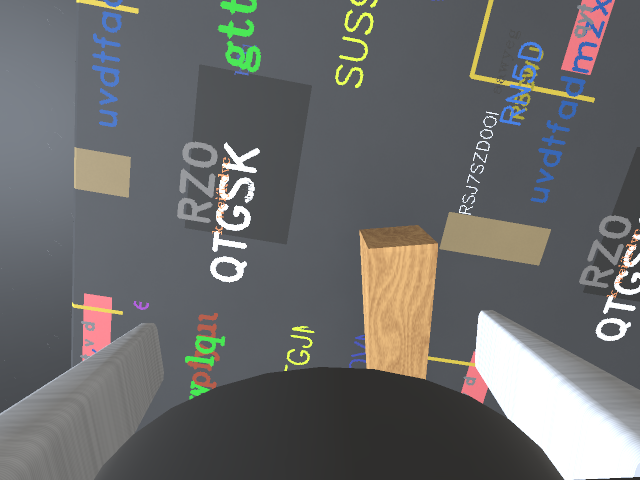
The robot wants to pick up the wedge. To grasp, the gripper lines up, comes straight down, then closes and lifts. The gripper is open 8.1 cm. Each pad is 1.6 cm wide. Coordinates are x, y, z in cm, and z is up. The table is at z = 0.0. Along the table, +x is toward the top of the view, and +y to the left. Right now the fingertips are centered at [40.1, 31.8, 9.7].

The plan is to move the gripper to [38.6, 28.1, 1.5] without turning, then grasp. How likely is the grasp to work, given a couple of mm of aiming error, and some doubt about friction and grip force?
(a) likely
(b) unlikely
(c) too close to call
a

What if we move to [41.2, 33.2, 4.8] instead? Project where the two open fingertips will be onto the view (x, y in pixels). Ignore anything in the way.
[166, 252] and [389, 244]

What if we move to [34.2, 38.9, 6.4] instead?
[14, 445] and [234, 436]

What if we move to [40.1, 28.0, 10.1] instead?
[307, 357] and [632, 345]
